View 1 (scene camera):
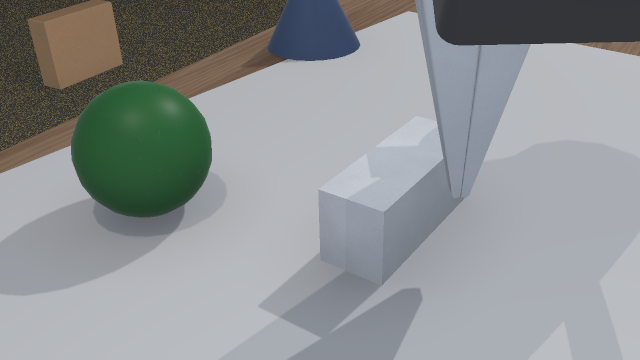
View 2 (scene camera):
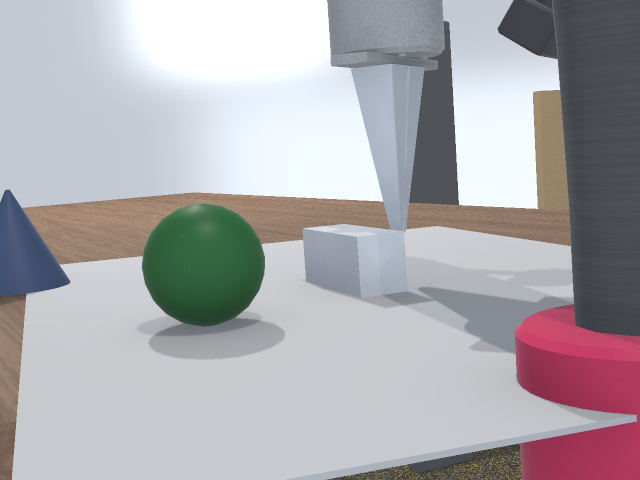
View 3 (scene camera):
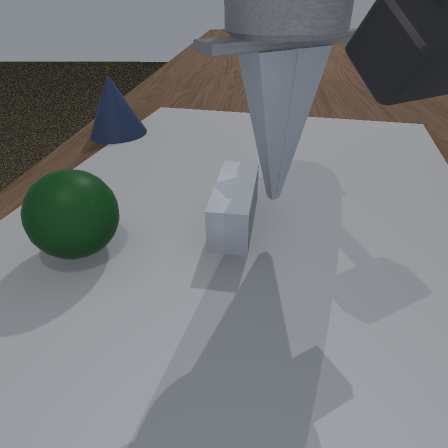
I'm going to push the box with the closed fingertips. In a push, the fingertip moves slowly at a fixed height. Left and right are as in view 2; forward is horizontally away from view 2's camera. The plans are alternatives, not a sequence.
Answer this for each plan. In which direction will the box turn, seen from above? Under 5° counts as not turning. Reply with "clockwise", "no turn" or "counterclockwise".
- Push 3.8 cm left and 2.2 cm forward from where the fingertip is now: counterclockwise
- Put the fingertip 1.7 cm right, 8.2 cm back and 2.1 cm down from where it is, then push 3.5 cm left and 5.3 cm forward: no turn
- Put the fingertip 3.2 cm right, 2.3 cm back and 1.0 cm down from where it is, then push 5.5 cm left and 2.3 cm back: clockwise
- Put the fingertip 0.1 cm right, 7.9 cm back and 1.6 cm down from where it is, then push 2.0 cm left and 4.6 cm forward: no turn
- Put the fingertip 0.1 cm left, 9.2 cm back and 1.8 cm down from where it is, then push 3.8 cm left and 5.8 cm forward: clockwise
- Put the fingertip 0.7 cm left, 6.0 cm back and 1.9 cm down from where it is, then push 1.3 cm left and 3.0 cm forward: no turn
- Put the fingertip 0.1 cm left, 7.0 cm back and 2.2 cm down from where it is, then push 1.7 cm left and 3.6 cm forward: no turn
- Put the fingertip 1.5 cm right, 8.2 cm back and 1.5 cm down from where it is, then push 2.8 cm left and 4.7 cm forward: no turn
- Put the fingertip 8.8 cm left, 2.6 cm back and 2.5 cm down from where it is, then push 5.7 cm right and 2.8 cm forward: clockwise
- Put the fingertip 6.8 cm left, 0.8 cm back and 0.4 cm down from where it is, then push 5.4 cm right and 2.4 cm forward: clockwise
